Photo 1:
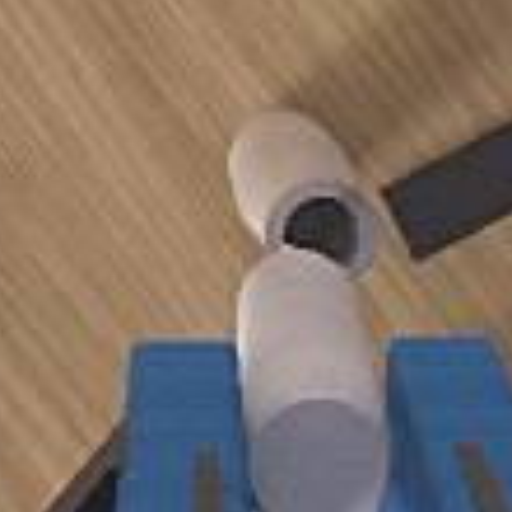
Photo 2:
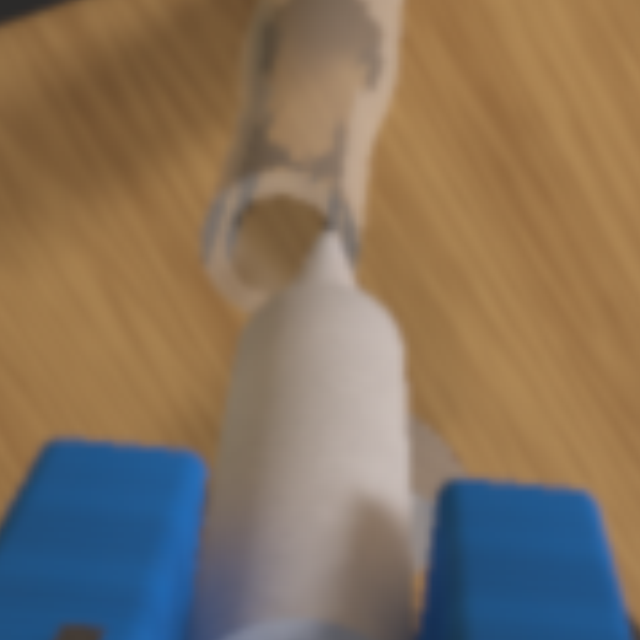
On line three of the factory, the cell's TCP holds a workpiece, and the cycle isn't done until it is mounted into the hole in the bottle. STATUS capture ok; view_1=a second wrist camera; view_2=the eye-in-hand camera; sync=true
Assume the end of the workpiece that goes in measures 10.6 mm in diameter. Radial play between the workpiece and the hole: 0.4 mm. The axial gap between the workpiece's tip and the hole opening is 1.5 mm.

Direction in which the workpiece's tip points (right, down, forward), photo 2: [-0.08, -0.19, 0.98]
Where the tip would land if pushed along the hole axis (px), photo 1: (288, 248)
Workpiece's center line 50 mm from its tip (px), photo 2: (313, 451)
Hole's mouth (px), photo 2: (280, 245)
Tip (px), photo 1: (288, 250)

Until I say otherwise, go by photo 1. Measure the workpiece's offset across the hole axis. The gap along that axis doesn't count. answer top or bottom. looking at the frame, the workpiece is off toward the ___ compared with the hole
bottom
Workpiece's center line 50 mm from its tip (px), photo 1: (302, 348)
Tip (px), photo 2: (327, 241)

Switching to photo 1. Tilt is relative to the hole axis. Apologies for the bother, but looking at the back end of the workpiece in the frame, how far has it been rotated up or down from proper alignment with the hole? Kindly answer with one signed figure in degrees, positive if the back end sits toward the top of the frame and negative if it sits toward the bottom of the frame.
-4°

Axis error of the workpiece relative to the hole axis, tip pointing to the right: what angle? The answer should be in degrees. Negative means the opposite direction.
2

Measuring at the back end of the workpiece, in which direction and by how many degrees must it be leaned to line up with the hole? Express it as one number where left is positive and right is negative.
-2°
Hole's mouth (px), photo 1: (322, 236)
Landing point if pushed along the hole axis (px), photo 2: (328, 235)
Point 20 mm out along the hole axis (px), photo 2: (262, 328)
